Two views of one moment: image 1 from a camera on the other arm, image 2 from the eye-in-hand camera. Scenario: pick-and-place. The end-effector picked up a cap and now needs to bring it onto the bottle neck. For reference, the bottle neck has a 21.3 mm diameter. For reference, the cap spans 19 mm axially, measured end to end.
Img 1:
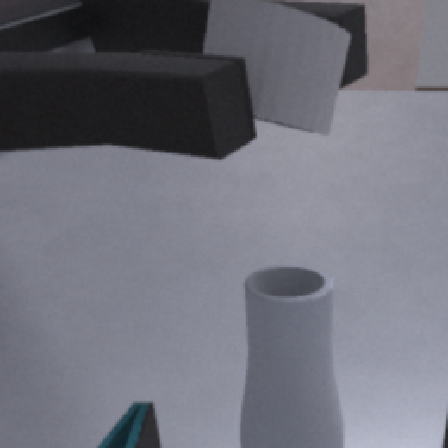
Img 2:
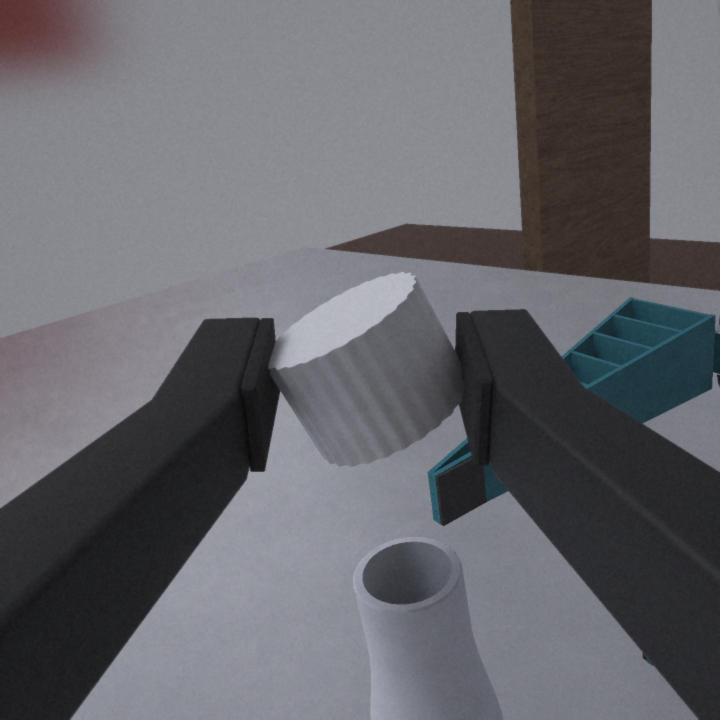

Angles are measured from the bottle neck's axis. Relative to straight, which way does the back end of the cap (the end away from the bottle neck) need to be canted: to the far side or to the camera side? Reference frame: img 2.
Camera side
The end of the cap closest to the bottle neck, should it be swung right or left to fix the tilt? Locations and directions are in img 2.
It should be swung left.
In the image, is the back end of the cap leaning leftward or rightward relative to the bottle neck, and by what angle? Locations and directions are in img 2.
Leftward, 18°
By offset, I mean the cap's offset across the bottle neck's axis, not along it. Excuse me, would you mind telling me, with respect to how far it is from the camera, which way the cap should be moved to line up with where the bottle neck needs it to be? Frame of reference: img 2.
Farther from the camera
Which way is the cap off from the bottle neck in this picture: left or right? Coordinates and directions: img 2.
right
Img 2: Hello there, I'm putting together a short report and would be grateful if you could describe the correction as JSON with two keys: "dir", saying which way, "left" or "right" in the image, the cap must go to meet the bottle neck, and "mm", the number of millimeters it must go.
{"dir": "left", "mm": 2.9}
